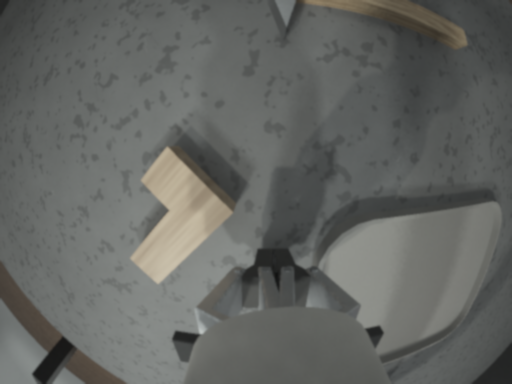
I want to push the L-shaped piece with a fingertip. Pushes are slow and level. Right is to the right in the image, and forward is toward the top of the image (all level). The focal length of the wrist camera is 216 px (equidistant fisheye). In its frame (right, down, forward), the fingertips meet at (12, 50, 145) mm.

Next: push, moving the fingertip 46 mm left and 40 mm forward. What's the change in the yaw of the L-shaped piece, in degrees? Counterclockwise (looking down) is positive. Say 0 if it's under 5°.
33

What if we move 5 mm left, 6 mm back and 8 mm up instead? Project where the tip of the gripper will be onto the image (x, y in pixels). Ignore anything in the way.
(264, 276)

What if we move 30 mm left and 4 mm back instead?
(230, 267)
